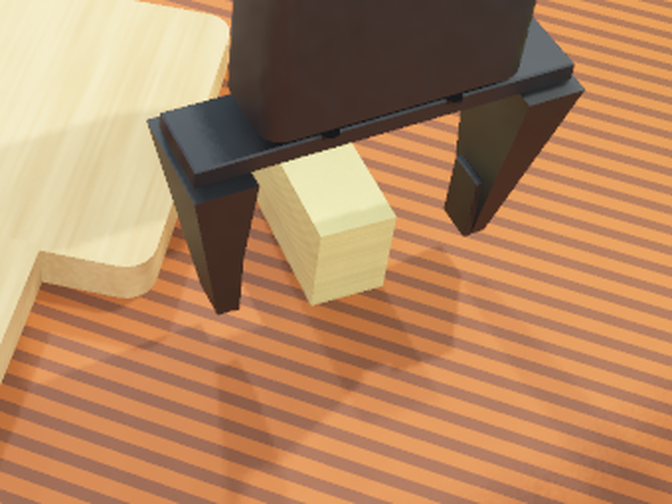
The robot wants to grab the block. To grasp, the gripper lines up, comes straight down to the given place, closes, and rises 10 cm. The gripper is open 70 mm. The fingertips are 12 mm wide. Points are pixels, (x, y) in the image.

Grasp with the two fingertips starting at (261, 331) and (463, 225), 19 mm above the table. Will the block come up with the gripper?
No.
